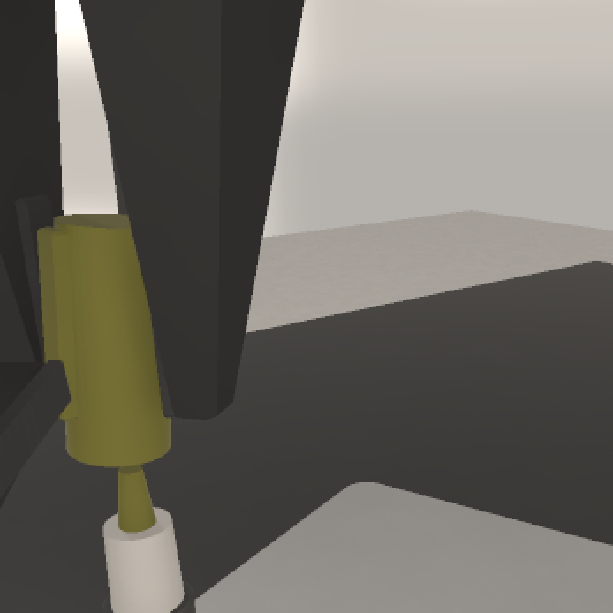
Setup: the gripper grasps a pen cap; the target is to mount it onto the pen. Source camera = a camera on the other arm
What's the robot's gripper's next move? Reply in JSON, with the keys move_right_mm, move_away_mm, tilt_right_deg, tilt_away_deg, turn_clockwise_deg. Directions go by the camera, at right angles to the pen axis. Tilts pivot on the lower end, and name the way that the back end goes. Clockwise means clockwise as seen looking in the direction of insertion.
{"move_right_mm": 1.2, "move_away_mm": 2.1, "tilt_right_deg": -5, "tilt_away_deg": 0, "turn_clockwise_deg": 0}

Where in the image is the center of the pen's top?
(130, 469)

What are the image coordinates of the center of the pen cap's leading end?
(120, 447)

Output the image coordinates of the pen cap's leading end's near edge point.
(122, 467)

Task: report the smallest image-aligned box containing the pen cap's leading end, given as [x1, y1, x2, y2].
[67, 428, 171, 467]

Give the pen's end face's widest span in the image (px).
24 px

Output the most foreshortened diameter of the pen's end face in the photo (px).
9 px

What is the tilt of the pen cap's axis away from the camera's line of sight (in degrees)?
67°

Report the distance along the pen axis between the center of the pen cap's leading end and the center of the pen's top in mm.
5.3 mm

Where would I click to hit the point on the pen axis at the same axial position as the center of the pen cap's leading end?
(126, 441)

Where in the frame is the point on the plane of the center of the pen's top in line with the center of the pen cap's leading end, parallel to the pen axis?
(124, 475)

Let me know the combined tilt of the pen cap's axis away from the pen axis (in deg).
5°
